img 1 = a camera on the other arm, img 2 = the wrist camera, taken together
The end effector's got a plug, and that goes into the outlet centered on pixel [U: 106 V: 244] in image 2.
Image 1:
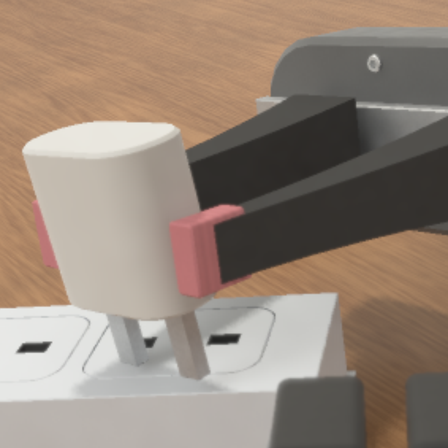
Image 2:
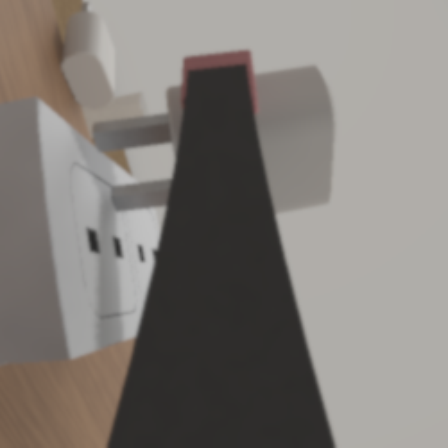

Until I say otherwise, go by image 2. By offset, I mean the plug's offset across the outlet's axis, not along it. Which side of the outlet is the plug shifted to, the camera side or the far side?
The far side, 3 mm.
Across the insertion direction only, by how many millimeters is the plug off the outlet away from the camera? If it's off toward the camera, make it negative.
+3 mm
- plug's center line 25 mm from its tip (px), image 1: [137, 272]
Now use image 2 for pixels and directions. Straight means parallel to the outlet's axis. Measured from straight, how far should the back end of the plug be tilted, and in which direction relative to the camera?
5°, toward the camera
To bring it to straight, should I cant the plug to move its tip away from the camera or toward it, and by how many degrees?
Tip away from the camera, 5°
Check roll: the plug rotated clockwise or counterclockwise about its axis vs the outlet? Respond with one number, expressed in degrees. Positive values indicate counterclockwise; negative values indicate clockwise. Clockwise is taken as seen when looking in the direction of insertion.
-34
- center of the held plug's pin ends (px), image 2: [104, 170]
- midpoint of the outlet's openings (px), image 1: [181, 341]
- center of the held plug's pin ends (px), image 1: [164, 368]
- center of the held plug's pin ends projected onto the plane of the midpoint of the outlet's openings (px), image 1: [166, 377]
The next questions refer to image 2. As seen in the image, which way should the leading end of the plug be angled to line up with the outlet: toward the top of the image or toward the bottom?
bottom
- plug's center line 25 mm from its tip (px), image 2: [201, 157]
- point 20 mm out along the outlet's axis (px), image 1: [167, 268]
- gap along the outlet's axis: 2 mm
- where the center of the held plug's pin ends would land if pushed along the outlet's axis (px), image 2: [95, 171]
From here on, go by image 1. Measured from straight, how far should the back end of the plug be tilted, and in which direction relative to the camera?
4°, toward the camera
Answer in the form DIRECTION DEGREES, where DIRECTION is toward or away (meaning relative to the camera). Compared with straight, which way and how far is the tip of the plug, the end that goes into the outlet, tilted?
toward 4
